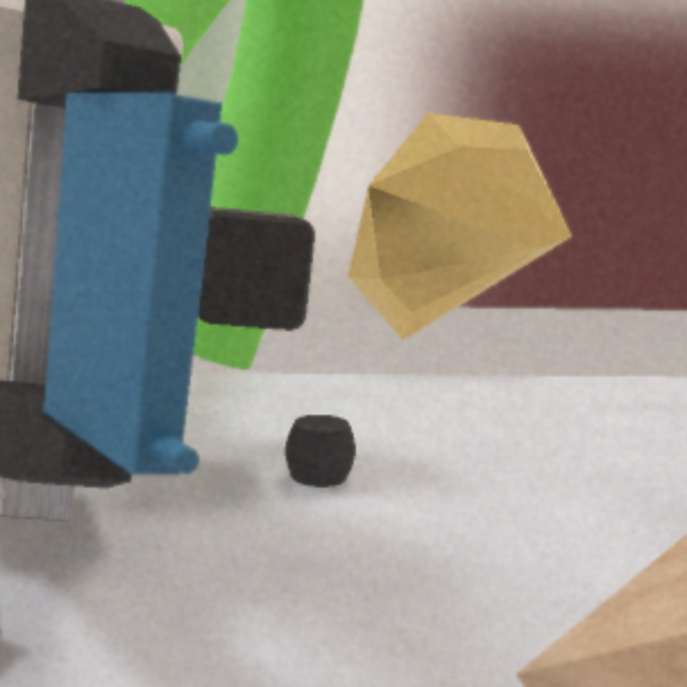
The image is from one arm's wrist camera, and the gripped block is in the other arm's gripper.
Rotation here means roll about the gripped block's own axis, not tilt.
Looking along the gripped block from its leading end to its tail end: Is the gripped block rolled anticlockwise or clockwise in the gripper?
Anticlockwise

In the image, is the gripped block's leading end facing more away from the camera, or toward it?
Toward
